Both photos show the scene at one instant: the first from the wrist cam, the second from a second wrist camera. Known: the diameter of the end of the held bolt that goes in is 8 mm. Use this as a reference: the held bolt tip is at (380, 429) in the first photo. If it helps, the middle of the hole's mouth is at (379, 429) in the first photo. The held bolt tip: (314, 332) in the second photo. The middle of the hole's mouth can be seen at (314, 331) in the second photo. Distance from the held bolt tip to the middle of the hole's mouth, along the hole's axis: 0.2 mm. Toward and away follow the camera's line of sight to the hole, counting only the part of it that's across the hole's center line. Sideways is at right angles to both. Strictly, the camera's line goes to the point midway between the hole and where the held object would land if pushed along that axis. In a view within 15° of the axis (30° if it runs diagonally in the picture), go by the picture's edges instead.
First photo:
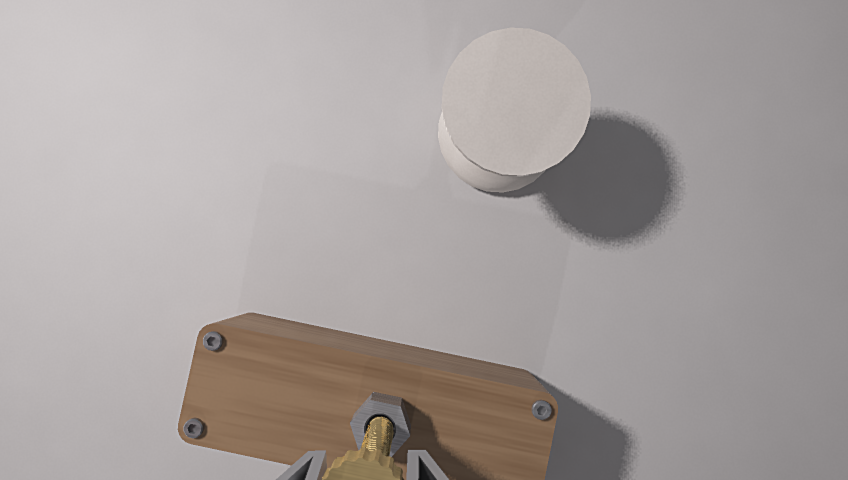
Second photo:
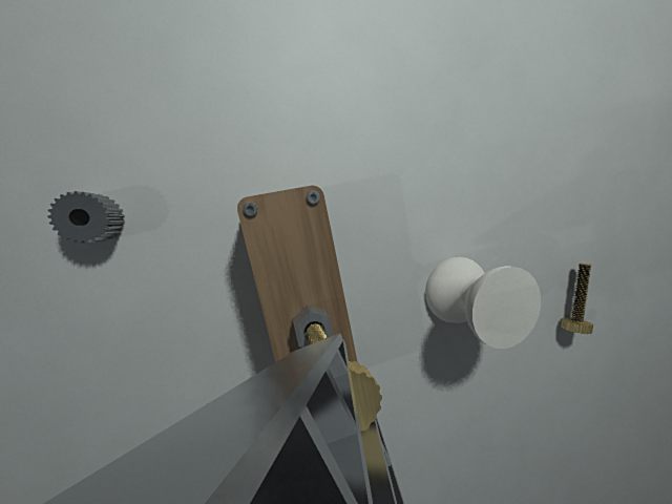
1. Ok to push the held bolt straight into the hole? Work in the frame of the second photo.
Yes. It's lined up and straight, so push it straight in.
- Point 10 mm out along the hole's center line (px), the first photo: (377, 440)
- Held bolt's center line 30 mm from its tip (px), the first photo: (371, 465)
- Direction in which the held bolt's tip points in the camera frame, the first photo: [0.00, 0.04, 1.00]
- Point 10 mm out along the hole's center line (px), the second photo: (318, 340)
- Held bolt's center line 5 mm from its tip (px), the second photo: (316, 336)
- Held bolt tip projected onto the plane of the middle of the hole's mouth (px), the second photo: (314, 332)
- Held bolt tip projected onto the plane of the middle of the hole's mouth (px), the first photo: (380, 429)
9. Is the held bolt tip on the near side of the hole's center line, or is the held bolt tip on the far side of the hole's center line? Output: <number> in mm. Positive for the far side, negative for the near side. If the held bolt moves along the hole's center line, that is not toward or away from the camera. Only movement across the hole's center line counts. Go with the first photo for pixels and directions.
-0.1
